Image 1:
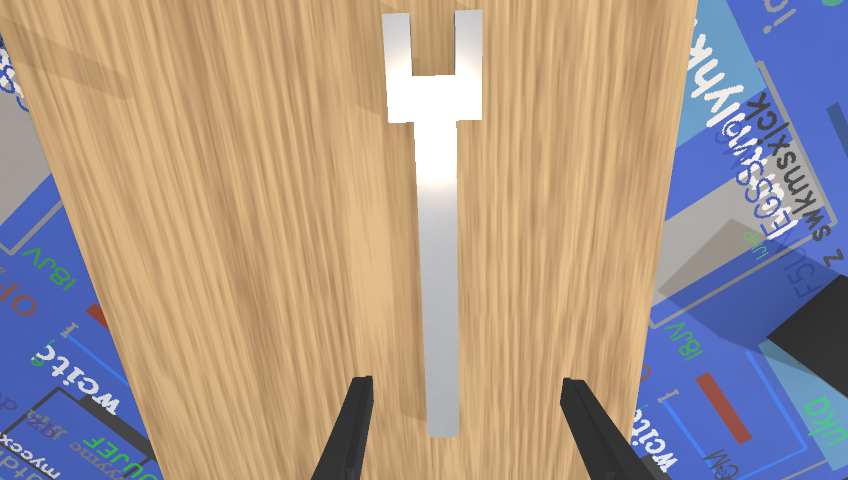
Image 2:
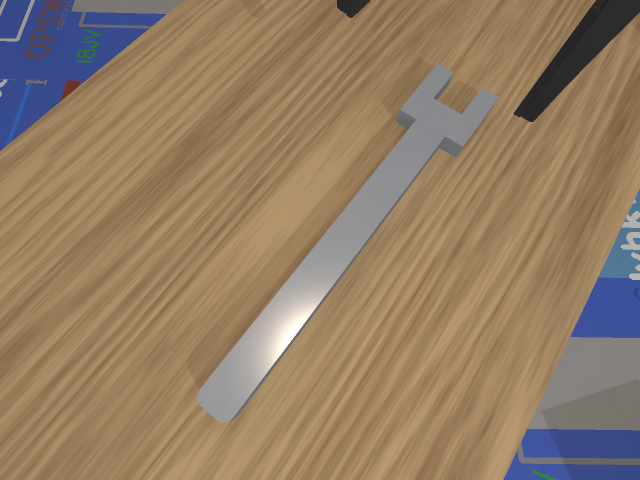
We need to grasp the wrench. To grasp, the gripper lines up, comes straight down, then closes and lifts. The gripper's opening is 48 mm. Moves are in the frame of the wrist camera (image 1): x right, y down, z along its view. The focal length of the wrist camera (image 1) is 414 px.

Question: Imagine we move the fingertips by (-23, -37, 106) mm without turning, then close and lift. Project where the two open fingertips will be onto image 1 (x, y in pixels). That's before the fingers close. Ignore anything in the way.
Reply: (353, 242) and (447, 242)

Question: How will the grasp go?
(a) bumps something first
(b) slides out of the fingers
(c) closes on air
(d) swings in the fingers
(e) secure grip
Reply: a
